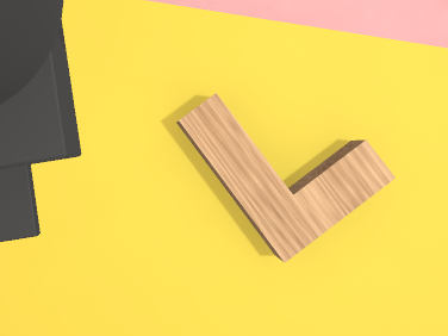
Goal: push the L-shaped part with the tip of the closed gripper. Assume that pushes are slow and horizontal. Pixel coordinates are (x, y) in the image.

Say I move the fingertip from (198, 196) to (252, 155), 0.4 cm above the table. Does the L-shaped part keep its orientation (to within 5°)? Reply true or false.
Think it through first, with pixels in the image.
In the image, it goes mostly right.
The center of mass is at (277, 179).
The push's line passes above the center of mass.
Pushing right, above the center of mass, turns it clockwise.
Answer: false
